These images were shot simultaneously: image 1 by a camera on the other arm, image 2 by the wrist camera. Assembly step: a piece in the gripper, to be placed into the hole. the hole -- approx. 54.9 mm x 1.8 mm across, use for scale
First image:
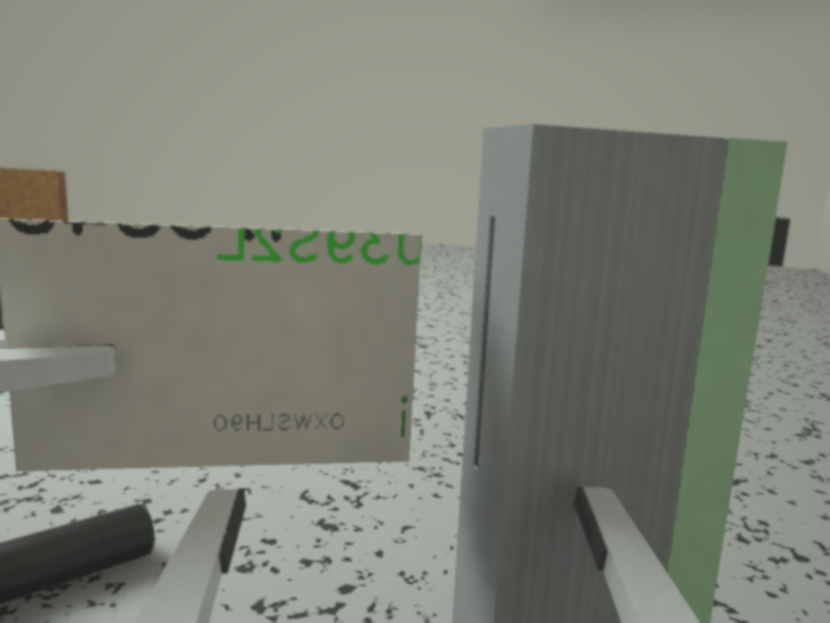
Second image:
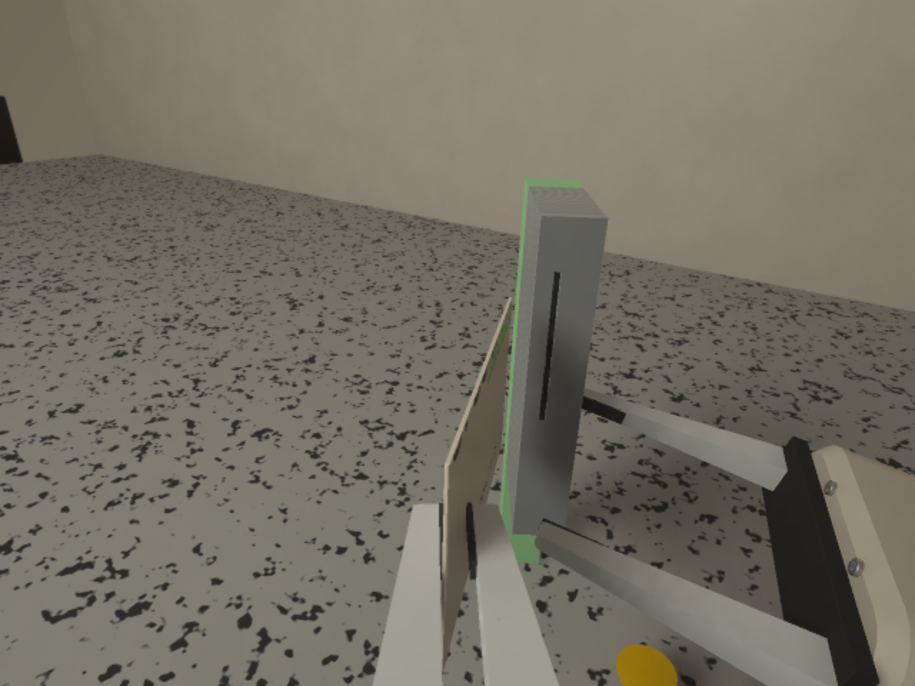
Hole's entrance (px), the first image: (483, 347)
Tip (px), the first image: (415, 351)
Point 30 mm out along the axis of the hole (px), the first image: (346, 356)
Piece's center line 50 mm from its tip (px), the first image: (187, 350)
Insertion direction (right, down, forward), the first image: [0.94, -0.04, 0.35]
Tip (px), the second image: (504, 375)
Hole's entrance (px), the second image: (549, 351)
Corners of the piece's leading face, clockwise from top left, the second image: (508, 301), (511, 301), (501, 442), (498, 441)
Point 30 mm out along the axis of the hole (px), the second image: (561, 397)
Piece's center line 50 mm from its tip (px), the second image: (477, 467)
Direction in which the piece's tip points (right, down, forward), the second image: [0.21, -0.41, 0.89]
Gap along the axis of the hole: 10 mm
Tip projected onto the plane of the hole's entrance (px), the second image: (503, 361)
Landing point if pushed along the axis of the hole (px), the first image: (454, 349)

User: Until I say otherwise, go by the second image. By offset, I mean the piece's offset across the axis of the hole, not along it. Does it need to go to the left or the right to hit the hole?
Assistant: right

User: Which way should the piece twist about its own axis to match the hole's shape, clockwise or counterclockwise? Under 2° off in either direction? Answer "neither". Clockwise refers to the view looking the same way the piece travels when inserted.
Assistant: neither

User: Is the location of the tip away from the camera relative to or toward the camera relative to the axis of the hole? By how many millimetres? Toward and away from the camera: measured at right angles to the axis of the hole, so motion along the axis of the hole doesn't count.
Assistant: Away, 1 mm

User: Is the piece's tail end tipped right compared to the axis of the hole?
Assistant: No

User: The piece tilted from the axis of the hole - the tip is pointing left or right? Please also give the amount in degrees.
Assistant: Right, 10°

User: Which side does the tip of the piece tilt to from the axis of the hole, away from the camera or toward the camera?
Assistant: Away

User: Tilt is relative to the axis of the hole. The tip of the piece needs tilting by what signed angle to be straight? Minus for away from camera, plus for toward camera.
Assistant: +3°

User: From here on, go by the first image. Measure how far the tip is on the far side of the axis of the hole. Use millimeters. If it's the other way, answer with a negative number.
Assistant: 16

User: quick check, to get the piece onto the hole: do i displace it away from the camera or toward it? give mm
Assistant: toward the camera, 16 mm
